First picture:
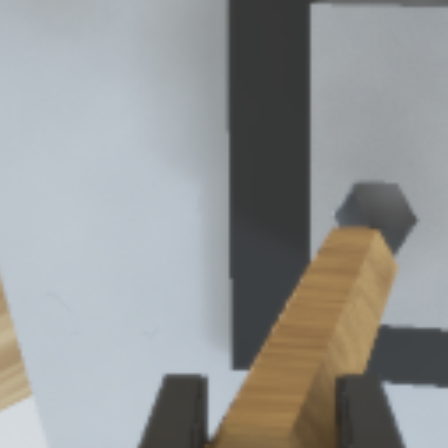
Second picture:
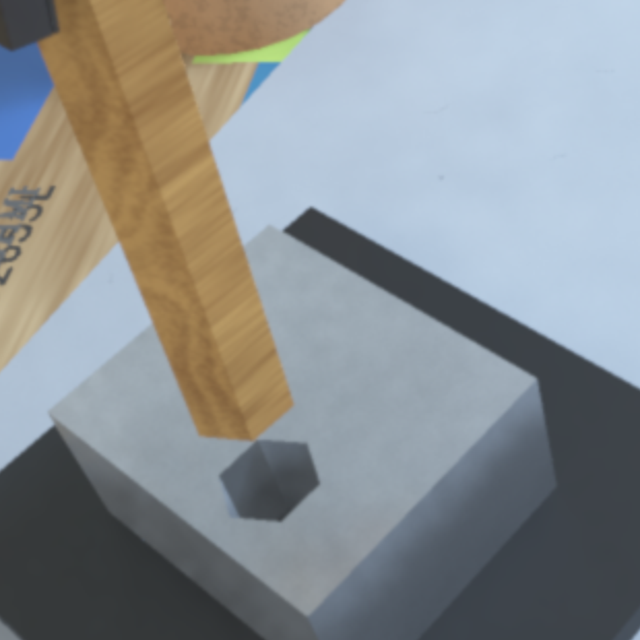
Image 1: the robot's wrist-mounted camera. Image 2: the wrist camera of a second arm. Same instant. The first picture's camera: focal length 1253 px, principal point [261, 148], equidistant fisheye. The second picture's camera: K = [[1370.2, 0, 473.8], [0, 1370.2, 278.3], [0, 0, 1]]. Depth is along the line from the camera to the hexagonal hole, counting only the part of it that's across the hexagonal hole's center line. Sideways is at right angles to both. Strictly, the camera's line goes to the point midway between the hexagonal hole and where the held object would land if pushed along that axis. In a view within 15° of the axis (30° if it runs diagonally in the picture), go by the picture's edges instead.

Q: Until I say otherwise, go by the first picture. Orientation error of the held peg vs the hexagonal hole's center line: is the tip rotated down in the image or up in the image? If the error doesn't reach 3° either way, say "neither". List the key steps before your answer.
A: Tip at [355, 263]
50 mm back along its center line: [320, 340]
If it were straight, that would be at [307, 339]
The difference has a component of 0.0 px down in the image
At about 4.86 px/mm, that's 0.0 / 4.86 = 0.0 mm
Its back end leans asin(0.0 / 50) = 0° that way
So: neither

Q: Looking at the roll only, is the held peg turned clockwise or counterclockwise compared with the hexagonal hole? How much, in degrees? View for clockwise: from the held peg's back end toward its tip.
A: 0°

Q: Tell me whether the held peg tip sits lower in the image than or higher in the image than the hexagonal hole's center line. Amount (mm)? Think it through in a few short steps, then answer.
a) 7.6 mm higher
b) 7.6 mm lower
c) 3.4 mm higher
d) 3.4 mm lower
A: Tip at [355, 263], hexagonal hole at [375, 218]
Gap along the axis ≈ 27.2 mm
Pushed straight in, it lands at [374, 231]
Its miss has a component of 13.3 px down in the image
Scale that way ≈ 3.86 px/mm
Offset = 13.3 / 3.86 = 3.4 mm
So: d
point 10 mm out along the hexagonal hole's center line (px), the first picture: [368, 228]
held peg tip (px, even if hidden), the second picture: [242, 404]
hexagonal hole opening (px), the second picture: [269, 479]
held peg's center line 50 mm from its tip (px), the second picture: [167, 199]
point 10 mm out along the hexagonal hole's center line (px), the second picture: [255, 450]
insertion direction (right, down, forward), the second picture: [0.15, 0.67, 0.73]
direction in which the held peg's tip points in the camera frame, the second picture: [0.11, 0.70, 0.70]
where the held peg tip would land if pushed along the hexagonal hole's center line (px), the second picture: [280, 488]
